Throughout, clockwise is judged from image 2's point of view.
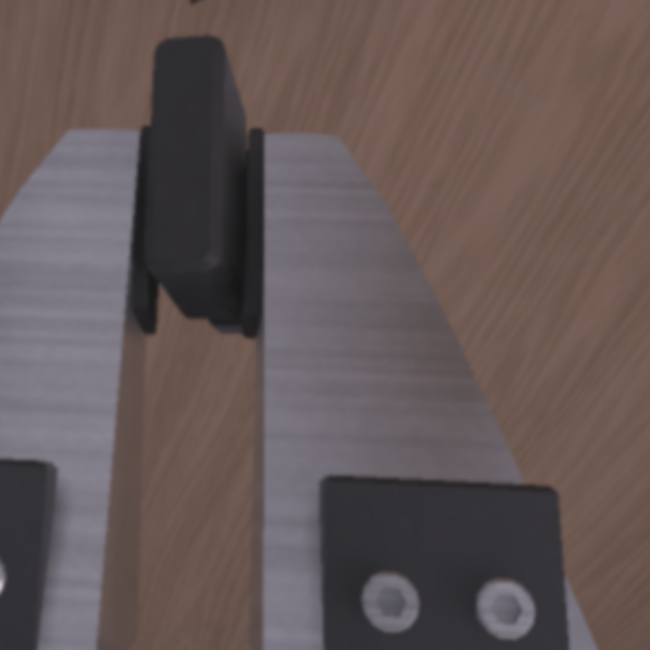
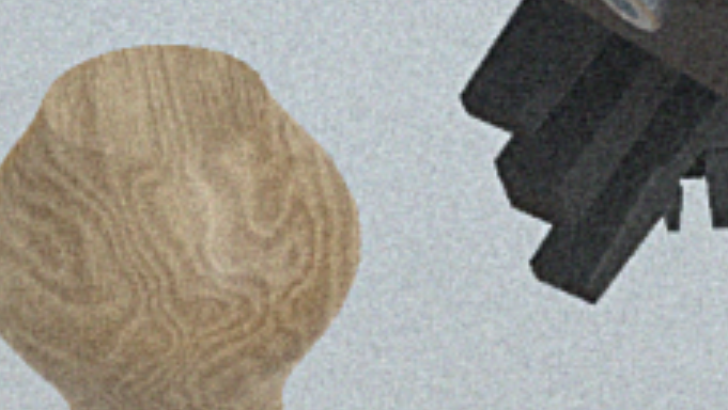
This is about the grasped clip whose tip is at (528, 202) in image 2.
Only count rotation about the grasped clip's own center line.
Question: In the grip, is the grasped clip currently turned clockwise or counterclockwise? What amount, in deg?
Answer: 0 degrees

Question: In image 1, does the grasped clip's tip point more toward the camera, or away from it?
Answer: away
